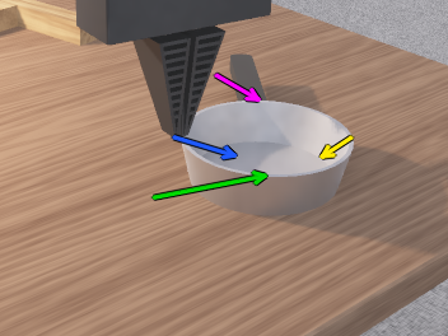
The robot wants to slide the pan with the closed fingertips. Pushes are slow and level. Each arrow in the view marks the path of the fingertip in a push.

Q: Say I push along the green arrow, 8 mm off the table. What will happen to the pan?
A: It slides, and turns counterclockwise by about 20° (seen from above).
